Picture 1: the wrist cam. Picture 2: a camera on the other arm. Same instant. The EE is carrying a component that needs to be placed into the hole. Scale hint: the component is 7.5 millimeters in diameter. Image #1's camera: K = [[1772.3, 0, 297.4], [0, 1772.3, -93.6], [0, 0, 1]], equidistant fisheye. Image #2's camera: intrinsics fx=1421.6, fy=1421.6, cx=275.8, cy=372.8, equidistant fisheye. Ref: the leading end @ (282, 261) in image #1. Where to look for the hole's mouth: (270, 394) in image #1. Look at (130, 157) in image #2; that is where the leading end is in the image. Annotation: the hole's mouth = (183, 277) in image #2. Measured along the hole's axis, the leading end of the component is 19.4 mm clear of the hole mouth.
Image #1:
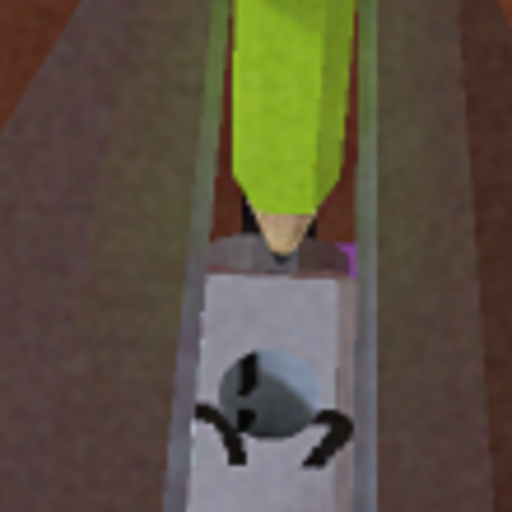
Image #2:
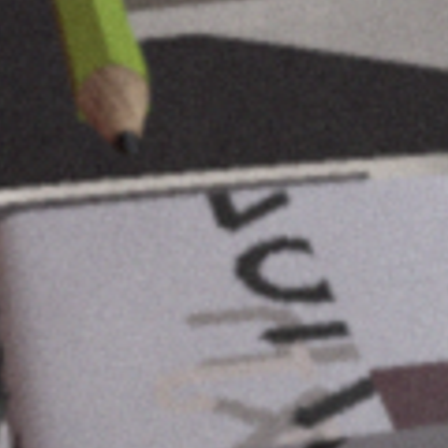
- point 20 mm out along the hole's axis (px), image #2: (143, 147)
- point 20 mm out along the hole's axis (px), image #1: (275, 270)
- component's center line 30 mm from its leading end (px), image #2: (89, 16)
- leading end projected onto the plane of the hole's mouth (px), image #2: (167, 284)
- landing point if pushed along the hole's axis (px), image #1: (276, 382)
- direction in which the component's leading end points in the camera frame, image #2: [0.23, 0.61, -0.76]
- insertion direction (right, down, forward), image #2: [0.23, 0.61, -0.76]
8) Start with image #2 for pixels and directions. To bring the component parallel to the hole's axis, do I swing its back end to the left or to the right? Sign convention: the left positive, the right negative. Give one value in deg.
0
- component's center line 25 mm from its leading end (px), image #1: (292, 54)
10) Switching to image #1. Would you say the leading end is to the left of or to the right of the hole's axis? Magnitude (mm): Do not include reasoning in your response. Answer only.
0 mm
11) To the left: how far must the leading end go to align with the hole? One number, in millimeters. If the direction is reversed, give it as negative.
0
